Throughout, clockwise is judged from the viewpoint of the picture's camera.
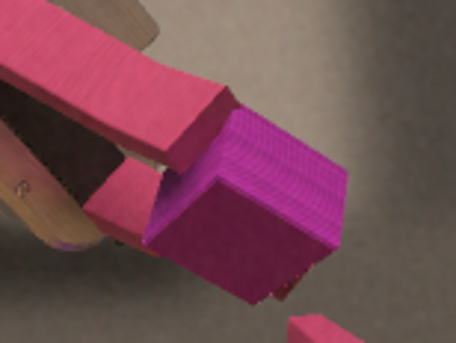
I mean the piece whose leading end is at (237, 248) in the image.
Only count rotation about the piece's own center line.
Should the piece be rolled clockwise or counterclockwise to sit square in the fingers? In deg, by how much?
clockwise, 27°
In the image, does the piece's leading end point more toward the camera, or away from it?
toward
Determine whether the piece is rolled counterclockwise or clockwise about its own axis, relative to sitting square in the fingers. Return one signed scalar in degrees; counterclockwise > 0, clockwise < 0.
+27
